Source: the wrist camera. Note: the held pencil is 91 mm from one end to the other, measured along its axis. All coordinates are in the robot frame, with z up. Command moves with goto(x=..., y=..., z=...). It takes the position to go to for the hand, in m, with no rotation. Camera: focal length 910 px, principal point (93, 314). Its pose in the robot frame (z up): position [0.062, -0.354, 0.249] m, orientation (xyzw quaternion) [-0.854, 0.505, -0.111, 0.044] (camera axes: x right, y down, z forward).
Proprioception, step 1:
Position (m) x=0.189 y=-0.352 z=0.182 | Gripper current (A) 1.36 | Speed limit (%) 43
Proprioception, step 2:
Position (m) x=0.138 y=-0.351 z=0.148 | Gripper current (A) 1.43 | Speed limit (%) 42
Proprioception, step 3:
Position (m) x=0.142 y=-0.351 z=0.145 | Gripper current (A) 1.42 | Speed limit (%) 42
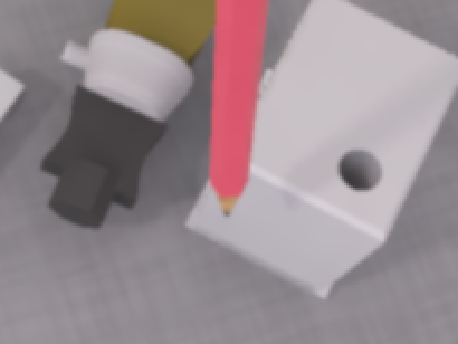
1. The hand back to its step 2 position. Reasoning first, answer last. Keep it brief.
Now at x=0.142 y=-0.351 z=0.145
Move by x=-0.004 y=0.000 z=0.003
x: 0.142 - 0.004 = 0.138
y: -0.351 + 0.000 = -0.351
z: 0.145 + 0.003 = 0.148
Answer: goto(x=0.138, y=-0.351, z=0.148)
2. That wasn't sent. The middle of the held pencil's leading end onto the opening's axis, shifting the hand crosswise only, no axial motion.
goto(x=0.169, y=-0.372, z=0.147)
